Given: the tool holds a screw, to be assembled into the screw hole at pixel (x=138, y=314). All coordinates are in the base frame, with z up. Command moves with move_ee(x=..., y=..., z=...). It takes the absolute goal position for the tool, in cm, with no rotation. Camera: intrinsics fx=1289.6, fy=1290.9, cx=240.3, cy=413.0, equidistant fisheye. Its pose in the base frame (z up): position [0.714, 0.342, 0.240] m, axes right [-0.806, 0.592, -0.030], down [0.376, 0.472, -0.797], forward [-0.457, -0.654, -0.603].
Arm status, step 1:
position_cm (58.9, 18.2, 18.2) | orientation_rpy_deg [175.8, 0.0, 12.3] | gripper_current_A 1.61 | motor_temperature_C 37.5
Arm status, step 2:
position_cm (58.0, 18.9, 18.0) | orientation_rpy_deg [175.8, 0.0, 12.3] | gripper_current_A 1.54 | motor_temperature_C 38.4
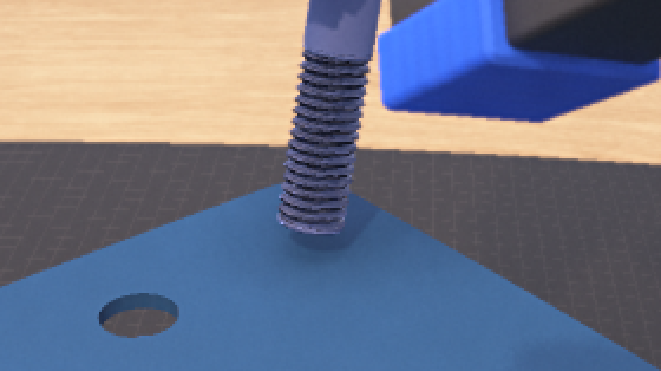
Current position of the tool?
(58.0, 18.9, 18.0)
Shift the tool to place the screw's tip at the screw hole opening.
move_ee(x=61.4, y=18.7, z=17.4)
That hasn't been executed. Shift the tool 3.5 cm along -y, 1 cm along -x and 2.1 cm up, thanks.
move_ee(x=57.0, y=15.4, z=20.1)
